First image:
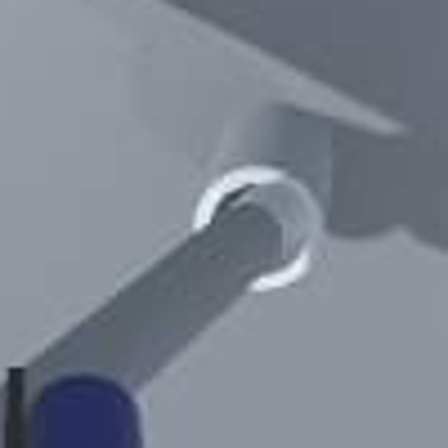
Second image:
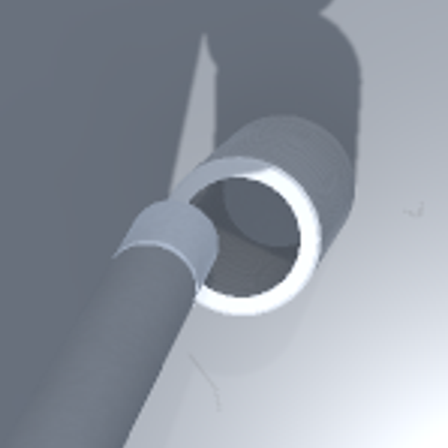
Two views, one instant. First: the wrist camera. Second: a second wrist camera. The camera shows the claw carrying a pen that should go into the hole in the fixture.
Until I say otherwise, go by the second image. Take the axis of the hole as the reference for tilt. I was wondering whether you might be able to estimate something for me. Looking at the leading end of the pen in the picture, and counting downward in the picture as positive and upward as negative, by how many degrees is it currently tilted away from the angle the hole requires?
-12°

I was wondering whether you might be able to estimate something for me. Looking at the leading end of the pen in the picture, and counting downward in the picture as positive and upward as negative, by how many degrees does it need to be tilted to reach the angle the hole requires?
+12°

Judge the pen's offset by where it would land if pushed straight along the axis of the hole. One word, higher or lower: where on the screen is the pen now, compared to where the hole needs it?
higher

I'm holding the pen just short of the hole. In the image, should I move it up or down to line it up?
down

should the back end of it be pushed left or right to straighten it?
right

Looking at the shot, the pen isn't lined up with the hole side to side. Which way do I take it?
Right

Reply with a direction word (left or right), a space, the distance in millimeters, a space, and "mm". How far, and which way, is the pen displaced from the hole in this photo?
left 5.2 mm

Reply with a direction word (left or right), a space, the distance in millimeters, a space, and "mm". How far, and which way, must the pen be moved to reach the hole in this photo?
right 5.2 mm
